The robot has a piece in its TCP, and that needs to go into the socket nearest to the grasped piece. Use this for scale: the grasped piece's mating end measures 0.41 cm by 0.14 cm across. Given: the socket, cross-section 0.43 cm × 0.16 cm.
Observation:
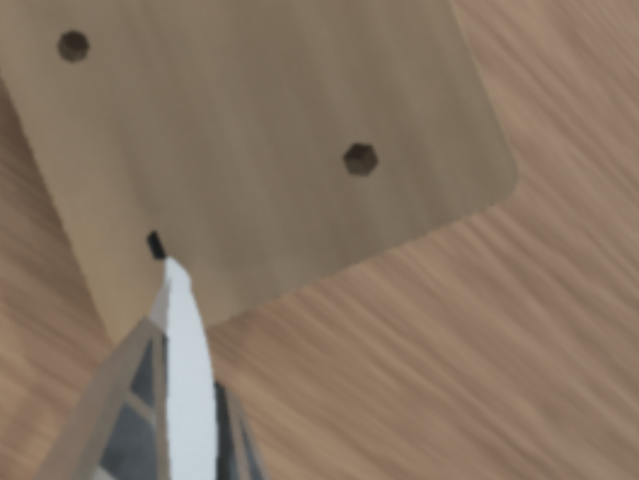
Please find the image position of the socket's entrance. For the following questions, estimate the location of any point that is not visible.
[155, 246]
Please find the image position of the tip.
[175, 265]
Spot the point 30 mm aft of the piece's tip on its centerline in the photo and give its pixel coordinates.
[172, 468]
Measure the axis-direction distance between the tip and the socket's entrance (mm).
0 mm
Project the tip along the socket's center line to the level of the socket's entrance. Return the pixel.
[175, 265]
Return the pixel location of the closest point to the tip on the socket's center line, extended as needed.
[155, 247]
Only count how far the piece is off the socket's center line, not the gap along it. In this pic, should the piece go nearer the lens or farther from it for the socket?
Nearer
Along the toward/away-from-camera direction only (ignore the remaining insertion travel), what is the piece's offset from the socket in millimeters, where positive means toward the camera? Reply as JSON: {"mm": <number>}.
{"mm": -2}
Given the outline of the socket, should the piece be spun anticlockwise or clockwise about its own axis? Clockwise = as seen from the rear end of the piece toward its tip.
Clockwise
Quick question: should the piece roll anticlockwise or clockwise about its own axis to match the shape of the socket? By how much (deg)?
Clockwise, 26 degrees
